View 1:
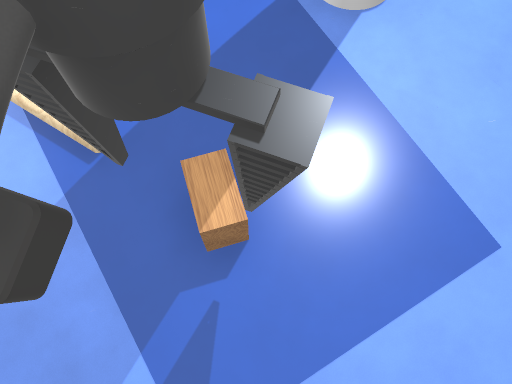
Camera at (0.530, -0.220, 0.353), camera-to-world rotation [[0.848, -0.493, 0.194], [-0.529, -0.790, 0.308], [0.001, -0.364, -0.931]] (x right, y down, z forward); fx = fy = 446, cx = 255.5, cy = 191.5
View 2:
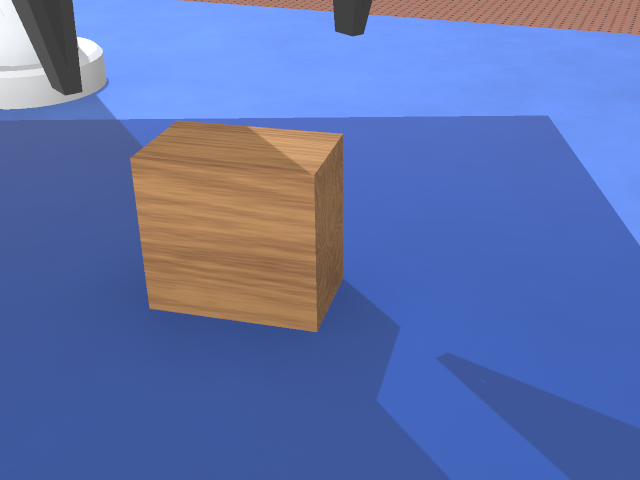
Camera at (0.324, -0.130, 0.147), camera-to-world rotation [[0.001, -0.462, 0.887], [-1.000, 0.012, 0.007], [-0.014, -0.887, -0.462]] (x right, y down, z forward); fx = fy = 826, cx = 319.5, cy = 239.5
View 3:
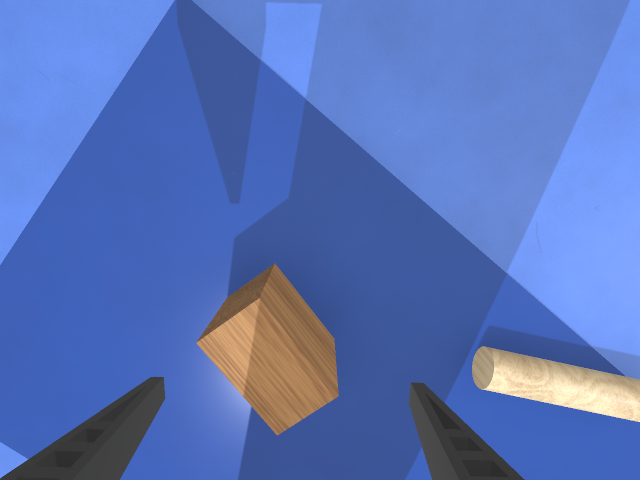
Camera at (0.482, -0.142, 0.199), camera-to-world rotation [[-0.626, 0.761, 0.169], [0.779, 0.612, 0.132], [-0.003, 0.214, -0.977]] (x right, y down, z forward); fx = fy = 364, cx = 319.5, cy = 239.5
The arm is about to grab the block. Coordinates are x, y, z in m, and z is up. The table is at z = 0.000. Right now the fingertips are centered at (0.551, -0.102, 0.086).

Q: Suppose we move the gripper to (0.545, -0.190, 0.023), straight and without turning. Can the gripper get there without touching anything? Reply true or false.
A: true
